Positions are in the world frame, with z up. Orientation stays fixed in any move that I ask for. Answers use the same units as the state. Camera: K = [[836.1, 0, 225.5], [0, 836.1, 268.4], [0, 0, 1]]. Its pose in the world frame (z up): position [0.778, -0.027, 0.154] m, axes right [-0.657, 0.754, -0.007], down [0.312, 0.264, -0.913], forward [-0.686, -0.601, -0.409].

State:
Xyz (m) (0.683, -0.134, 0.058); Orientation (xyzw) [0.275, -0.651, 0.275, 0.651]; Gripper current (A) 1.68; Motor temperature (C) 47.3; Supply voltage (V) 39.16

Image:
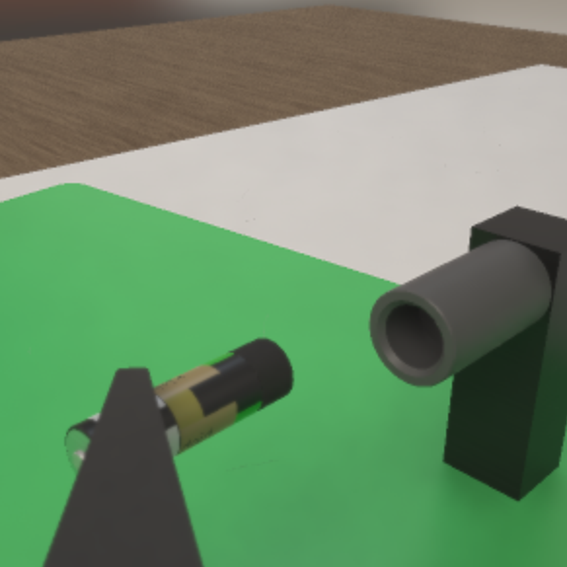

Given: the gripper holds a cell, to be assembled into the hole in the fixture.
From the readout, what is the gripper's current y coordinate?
-0.134
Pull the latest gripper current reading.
1.68 A
